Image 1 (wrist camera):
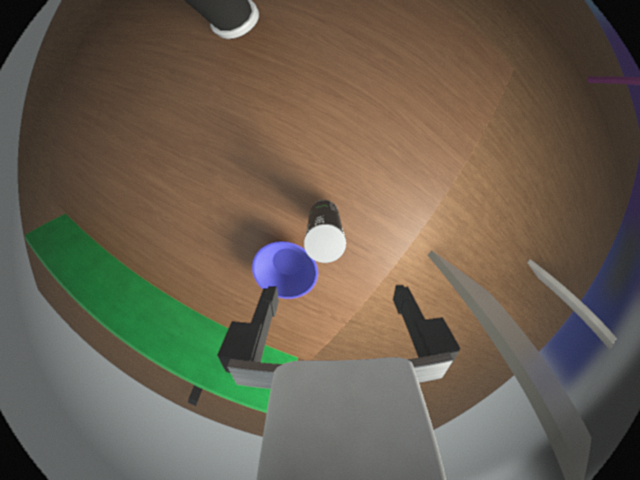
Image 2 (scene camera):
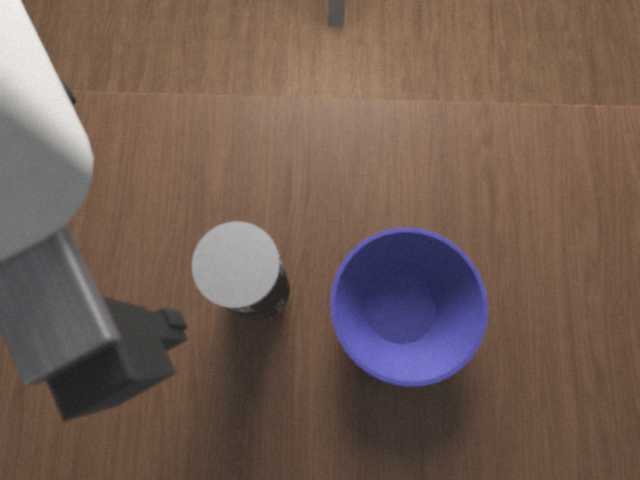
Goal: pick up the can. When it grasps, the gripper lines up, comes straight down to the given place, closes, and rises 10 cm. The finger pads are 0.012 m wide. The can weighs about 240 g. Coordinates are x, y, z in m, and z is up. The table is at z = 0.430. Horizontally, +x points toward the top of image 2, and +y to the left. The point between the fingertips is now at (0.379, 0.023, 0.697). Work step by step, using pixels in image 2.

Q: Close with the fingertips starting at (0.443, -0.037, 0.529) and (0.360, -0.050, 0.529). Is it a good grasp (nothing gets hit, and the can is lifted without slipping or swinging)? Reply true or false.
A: Open fingertips: (299, 189) and (317, 308)
Their height above the table: 0.099 m
Way in: clear.
Between the pads: nothing. They close 0.014 m to the side of it.
Answer: false
